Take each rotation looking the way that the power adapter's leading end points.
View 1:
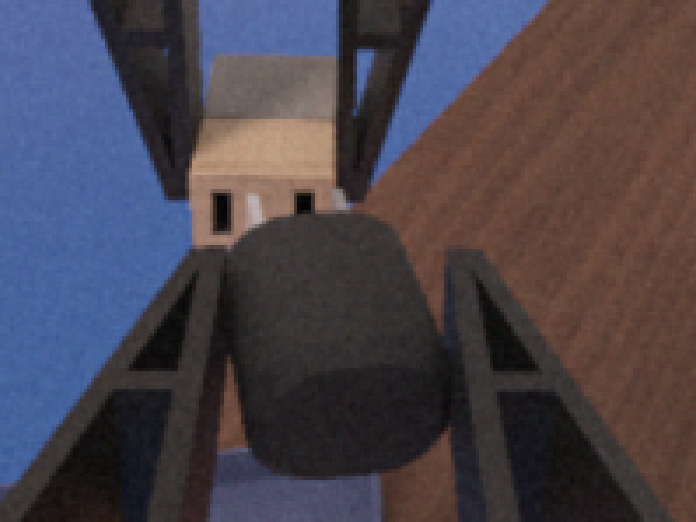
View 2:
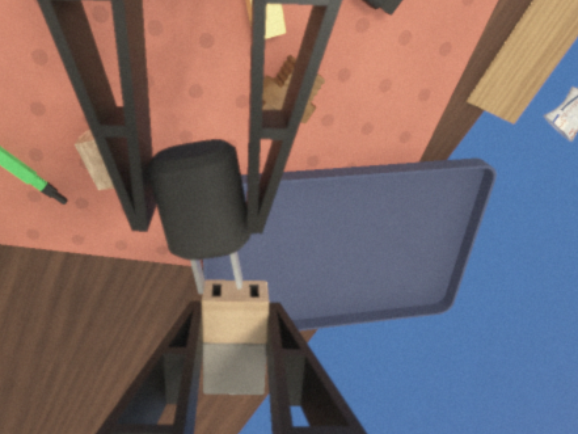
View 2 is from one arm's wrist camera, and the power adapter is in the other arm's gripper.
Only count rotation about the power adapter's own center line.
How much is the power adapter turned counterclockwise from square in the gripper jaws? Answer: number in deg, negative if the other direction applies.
-3
